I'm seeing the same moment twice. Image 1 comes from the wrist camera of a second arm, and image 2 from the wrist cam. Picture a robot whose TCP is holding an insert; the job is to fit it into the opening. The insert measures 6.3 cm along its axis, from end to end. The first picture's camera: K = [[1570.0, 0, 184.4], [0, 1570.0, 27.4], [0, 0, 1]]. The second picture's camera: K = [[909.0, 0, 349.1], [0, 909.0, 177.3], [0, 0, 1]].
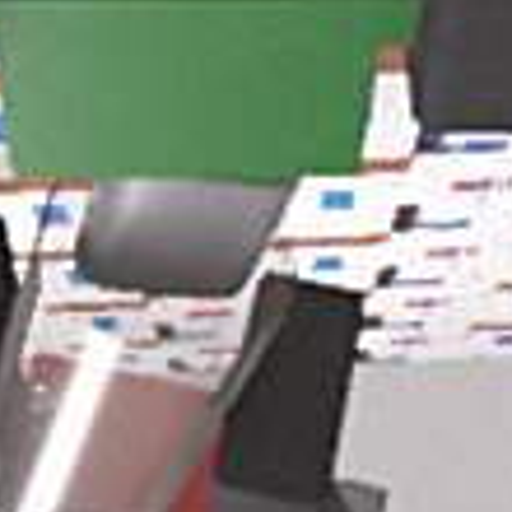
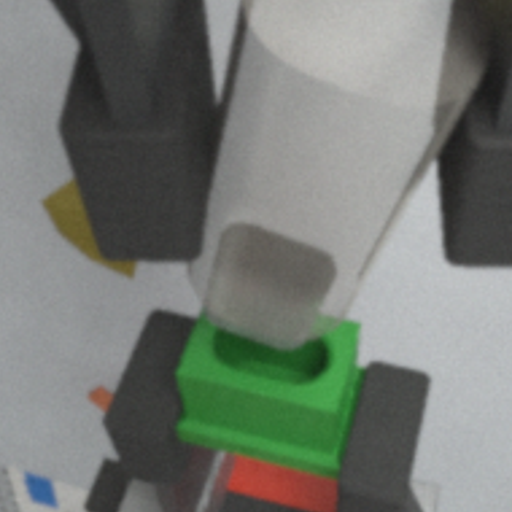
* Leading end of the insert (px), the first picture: [212, 147]
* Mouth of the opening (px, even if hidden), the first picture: [186, 93]
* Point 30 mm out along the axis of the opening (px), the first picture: [186, 285]
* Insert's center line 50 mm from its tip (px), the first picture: [98, 409]
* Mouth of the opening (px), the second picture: [270, 346]
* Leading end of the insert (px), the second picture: [254, 319]
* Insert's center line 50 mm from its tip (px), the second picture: [335, 102]
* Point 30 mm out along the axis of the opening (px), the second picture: [261, 231]
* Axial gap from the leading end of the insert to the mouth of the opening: 7 mm
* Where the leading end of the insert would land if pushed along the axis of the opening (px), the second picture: [257, 343]
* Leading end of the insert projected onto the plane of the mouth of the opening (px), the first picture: [213, 93]
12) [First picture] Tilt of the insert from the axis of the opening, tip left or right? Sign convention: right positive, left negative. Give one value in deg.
13
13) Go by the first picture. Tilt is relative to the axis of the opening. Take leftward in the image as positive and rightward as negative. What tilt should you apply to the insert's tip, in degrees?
13°
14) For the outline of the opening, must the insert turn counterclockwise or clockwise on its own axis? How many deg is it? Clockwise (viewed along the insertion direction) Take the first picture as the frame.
Counterclockwise, 1°
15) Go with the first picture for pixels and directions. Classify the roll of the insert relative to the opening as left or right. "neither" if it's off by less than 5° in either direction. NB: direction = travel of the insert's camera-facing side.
neither
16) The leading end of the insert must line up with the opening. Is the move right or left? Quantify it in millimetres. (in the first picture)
Left, 2 mm
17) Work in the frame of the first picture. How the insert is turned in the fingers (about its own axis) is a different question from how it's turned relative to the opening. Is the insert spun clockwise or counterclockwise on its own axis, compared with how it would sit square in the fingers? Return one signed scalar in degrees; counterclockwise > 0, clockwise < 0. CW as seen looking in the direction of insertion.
-15
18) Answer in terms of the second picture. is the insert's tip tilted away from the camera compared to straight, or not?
yes
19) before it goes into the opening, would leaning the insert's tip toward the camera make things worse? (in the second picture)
no
